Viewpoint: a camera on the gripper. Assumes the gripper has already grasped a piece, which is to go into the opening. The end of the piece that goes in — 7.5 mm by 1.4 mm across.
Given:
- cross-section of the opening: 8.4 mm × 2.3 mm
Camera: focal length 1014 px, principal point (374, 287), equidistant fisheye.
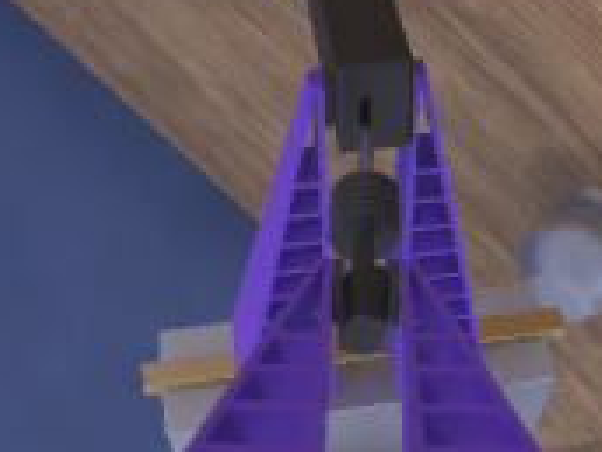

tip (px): (365, 140)
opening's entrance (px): (366, 113)
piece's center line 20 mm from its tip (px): (364, 214)
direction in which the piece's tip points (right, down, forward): [0.00, -0.77, 0.64]
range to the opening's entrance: 20.2 cm
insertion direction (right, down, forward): [-0.17, -0.76, 0.63]
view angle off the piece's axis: 42°
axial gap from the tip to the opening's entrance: 0.59 cm
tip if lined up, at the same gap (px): (371, 132)
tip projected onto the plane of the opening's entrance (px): (360, 121)

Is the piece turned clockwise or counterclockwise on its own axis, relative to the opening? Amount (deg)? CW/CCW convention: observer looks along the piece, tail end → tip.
Unclear from this view: somewhere between 43° clockwise and 14° clockwise. A closer look or another angle would help.

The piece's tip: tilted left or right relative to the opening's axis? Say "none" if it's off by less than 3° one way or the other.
right

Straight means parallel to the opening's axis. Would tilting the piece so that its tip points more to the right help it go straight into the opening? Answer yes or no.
no
